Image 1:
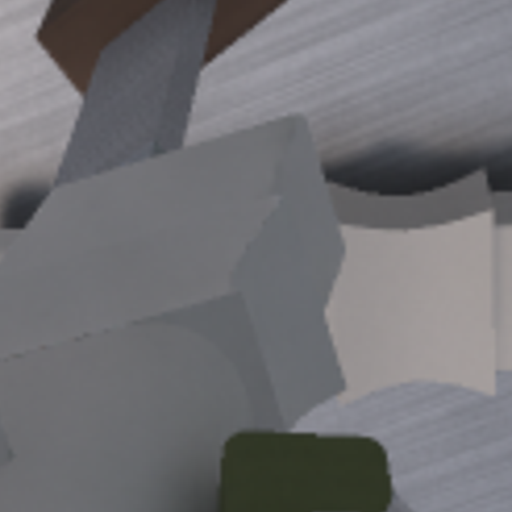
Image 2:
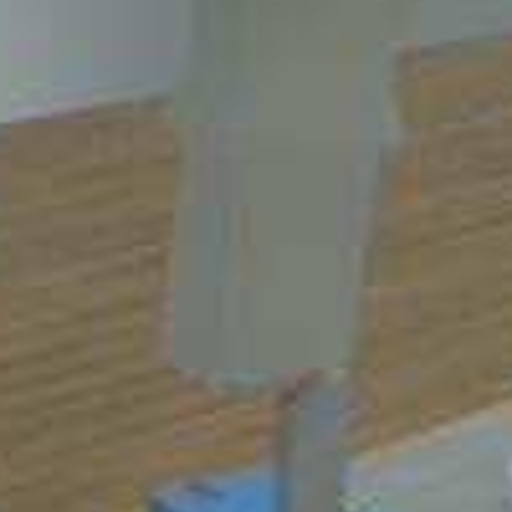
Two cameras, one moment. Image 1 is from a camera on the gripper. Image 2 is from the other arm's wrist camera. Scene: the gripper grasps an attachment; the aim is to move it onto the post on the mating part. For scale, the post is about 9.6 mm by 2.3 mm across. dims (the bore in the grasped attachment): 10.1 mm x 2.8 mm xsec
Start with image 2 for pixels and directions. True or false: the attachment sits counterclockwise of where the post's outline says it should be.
False.
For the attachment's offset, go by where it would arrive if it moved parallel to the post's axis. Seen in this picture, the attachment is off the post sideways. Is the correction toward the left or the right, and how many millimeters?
Toward the right, 5.8 mm
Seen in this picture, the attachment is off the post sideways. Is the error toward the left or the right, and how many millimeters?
Toward the left, 5.8 mm
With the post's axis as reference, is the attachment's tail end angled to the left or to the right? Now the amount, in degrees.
6 degrees right
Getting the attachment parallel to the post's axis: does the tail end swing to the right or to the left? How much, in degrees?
6 degrees left
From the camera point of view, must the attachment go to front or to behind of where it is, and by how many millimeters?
To behind, 1.3 mm
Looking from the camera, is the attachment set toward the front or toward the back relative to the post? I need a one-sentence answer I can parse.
It is set toward the front.
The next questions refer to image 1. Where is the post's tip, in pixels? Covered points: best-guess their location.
[105, 203]
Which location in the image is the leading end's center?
[198, 222]
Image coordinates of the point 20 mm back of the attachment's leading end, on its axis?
[141, 325]
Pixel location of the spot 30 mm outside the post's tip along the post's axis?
[51, 382]
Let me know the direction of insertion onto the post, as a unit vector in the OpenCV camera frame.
[0.09, -0.54, 0.84]
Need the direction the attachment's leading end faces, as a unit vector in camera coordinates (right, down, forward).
[0.18, -0.50, 0.84]
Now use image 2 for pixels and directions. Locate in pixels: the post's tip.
[313, 380]
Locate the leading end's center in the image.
[254, 362]
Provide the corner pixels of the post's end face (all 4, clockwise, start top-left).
[283, 391], [333, 366], [342, 369], [293, 394]
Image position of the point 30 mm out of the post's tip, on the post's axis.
[322, 87]
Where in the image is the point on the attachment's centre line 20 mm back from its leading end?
[279, 168]
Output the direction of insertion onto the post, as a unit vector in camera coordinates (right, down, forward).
[-0.08, 0.96, 0.28]
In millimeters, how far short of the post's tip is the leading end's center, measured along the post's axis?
2.4 mm
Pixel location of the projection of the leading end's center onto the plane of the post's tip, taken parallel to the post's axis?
[253, 384]
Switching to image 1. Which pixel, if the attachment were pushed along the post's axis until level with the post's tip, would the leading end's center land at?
[200, 210]
